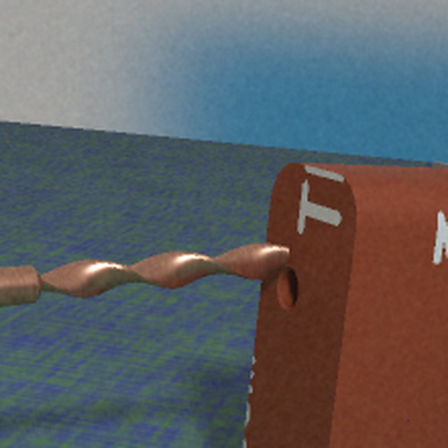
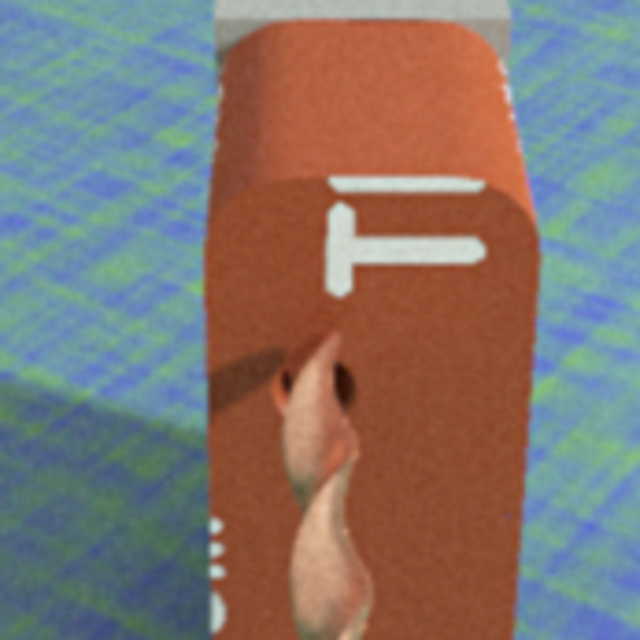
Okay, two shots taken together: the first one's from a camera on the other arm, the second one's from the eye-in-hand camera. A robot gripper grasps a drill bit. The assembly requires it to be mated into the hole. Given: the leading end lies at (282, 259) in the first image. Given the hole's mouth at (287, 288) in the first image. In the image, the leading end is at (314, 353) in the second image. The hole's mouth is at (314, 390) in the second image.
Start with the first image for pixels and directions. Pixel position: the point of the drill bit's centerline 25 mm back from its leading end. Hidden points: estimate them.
(156, 271)
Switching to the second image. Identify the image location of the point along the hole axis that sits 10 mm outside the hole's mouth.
(315, 456)
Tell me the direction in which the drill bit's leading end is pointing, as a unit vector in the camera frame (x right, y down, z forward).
[-0.03, -0.55, 0.84]
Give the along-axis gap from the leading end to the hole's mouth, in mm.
1.8
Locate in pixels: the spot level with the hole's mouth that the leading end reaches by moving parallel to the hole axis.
(314, 342)
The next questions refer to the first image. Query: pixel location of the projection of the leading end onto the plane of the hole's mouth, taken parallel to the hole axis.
(290, 259)
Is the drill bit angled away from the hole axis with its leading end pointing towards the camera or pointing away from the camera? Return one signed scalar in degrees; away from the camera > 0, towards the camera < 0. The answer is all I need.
1
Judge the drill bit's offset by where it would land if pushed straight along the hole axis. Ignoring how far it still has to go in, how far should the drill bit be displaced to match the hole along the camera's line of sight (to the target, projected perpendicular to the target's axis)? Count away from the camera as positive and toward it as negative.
+1.0 mm
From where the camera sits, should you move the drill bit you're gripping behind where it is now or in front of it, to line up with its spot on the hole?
Behind
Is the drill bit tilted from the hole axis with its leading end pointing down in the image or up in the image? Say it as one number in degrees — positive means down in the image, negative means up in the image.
-6
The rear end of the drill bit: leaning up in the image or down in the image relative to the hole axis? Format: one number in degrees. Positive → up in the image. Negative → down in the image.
-6
